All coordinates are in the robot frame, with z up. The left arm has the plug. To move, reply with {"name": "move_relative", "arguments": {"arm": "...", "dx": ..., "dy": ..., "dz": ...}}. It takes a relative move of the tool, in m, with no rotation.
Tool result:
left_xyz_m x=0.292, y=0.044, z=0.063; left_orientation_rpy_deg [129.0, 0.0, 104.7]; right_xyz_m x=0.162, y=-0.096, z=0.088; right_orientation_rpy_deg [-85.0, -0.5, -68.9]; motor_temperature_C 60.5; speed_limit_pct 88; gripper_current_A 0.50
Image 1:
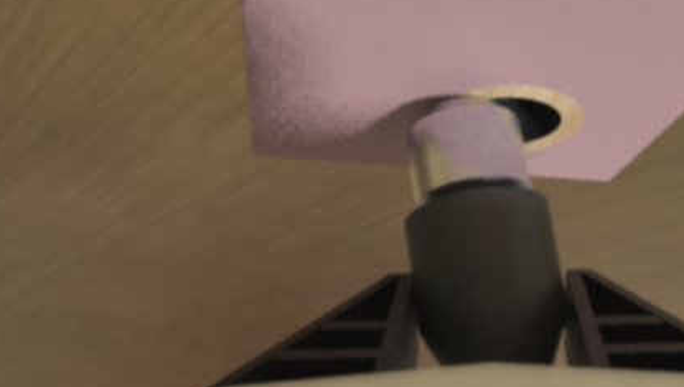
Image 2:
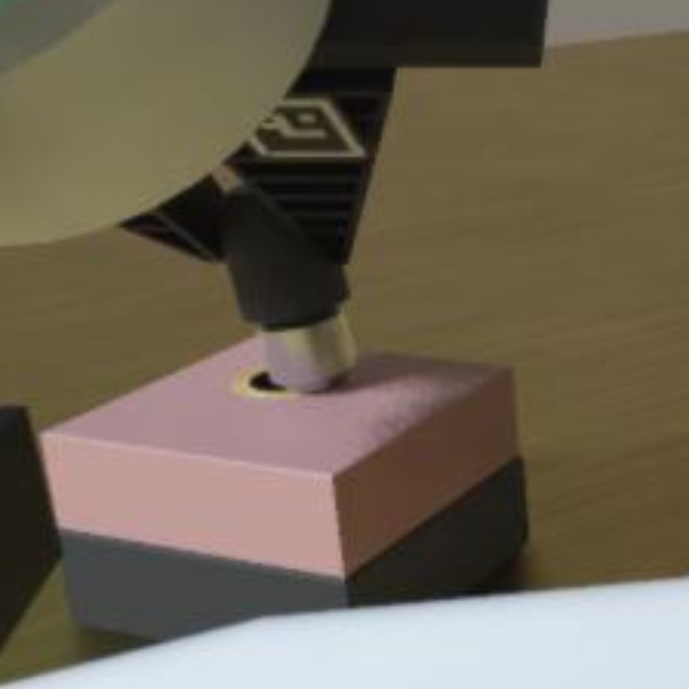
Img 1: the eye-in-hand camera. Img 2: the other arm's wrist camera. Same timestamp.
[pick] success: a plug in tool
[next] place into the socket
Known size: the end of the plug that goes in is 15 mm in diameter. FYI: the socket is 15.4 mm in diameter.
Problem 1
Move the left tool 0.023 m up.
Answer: {"name": "move_relative", "arguments": {"arm": "left", "dx": 0.000, "dy": 0.000, "dz": 0.023}}
